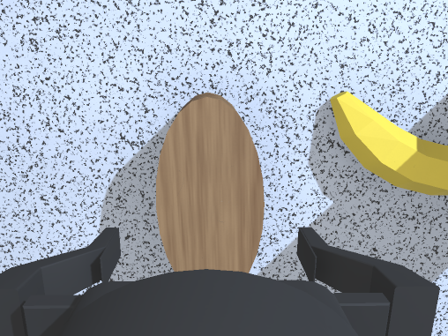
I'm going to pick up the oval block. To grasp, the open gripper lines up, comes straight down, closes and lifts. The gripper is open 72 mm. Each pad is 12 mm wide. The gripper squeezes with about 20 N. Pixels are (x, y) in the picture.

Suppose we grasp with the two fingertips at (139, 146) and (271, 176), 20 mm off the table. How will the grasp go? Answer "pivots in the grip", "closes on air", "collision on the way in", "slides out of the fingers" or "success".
success
